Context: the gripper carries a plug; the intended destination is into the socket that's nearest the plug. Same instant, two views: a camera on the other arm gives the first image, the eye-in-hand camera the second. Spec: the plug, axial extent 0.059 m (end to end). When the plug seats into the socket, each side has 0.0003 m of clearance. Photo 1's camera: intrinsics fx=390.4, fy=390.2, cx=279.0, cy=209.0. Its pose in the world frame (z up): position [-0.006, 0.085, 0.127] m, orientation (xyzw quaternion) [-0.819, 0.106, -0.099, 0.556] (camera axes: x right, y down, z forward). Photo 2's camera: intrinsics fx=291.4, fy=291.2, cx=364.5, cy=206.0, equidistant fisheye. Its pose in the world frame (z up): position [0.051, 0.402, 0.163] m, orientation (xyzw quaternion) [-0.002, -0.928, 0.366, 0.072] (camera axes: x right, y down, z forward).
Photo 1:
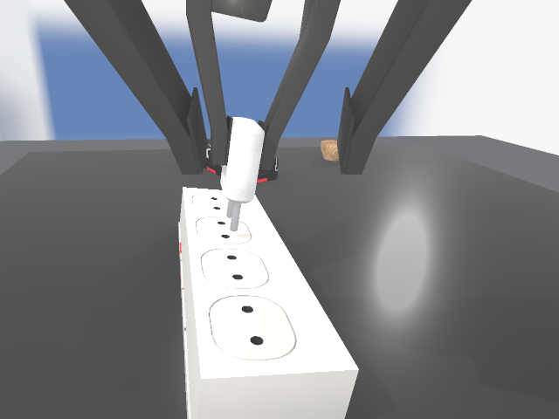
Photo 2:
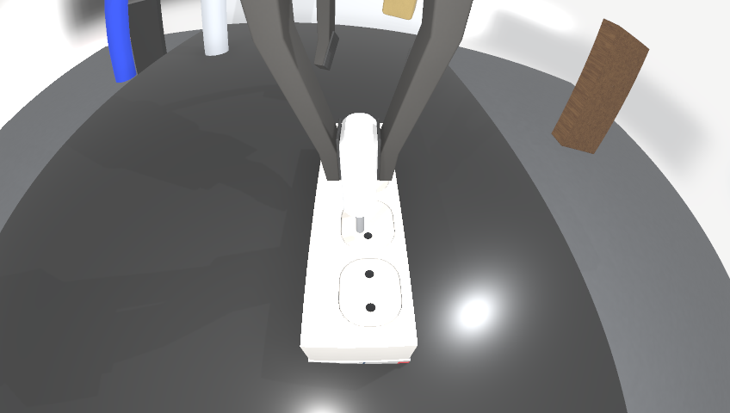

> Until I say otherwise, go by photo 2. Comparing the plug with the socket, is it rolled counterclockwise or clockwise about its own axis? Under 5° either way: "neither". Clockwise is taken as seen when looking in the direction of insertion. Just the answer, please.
neither
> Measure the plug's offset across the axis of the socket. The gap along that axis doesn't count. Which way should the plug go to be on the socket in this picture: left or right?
right
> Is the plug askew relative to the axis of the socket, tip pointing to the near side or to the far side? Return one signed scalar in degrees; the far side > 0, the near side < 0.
-1
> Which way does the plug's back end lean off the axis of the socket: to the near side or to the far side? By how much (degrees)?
far side, 1°
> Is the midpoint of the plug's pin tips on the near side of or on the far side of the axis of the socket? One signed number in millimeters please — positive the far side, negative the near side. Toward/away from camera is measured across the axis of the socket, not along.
0.1
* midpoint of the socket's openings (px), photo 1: [223, 229]
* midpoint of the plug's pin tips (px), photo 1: [231, 223]
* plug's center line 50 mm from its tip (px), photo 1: [244, 138]
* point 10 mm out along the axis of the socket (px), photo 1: [225, 213]
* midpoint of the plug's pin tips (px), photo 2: [360, 217]
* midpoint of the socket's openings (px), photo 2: [367, 222]
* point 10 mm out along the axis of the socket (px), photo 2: [367, 211]
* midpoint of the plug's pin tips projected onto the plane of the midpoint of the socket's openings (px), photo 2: [360, 222]
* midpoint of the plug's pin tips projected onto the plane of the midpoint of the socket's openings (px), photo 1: [230, 230]
